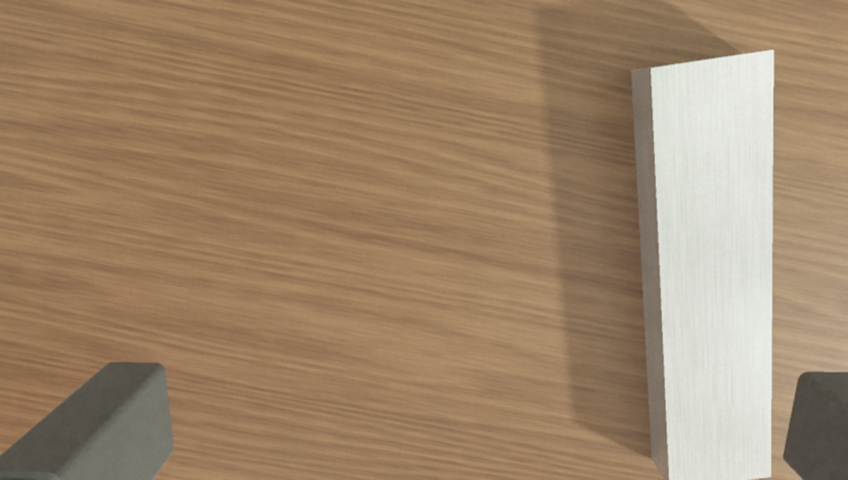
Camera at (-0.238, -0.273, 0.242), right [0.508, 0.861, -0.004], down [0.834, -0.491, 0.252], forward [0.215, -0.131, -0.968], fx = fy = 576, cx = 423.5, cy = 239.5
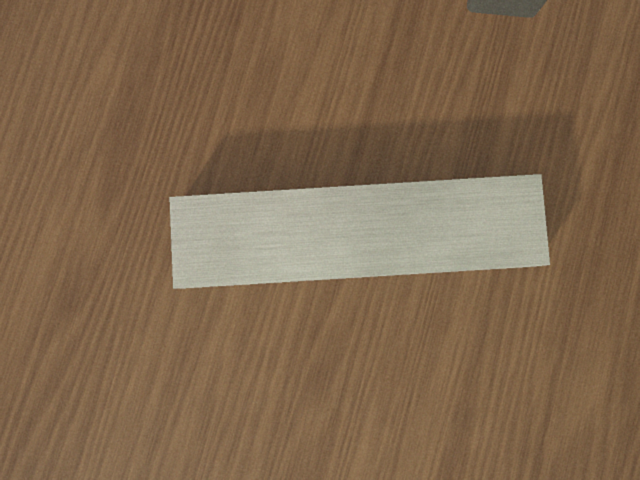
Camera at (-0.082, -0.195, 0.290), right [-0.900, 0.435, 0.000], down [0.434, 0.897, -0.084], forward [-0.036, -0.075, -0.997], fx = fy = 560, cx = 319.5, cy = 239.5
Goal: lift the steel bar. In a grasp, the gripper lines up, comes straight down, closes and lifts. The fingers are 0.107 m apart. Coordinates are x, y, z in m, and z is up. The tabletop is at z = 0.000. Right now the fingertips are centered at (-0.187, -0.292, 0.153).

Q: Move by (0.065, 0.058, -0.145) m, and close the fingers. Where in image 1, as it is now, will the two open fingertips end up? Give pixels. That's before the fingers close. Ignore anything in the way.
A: (515, 282) and (766, 286)

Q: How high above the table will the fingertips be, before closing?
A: 0.008 m

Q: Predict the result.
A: It's held firmly, and lifts cleanly.
